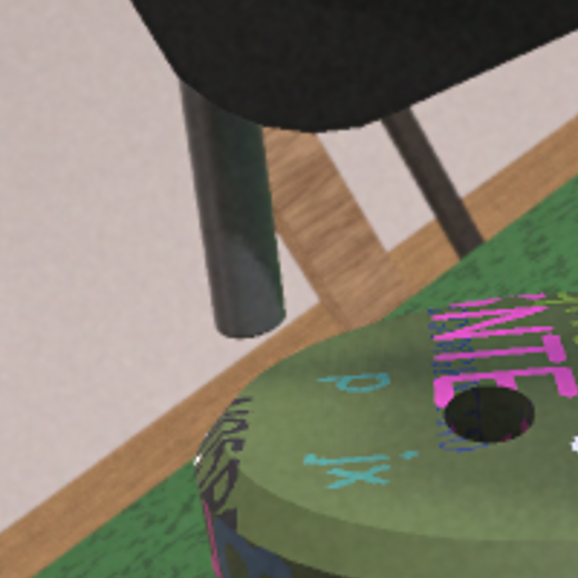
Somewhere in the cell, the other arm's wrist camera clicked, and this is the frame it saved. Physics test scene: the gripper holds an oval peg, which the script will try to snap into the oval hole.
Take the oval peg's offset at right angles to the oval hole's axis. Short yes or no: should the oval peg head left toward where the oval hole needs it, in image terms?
No

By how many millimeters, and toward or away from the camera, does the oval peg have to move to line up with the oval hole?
17 mm toward the camera.

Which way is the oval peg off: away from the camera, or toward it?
away

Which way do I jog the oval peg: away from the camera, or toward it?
toward

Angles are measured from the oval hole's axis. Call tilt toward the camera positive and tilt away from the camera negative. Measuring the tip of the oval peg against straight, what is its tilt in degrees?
+2°

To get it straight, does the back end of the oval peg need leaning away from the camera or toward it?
Toward the camera
